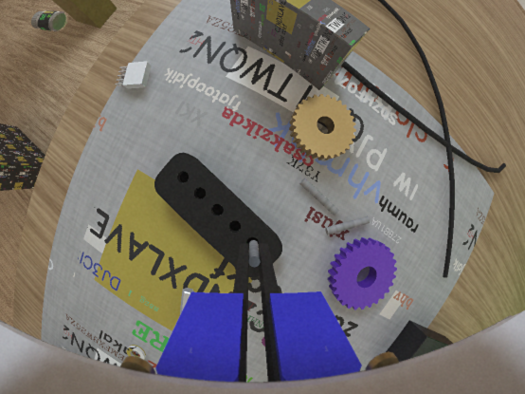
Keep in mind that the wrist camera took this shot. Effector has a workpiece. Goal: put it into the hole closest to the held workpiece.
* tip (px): x=253, y=244
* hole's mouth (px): x=252, y=243
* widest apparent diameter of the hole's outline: 12 px
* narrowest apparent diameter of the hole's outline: 11 px
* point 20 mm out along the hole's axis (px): x=252, y=252
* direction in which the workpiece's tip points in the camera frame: [0.00, -0.13, 0.99]
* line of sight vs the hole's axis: 14°
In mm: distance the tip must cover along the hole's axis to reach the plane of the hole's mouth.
Unclear when looking along the axis: roughly 0 to 13 mm. A side view would help.
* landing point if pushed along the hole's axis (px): x=253, y=243
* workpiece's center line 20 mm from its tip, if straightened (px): x=254, y=254
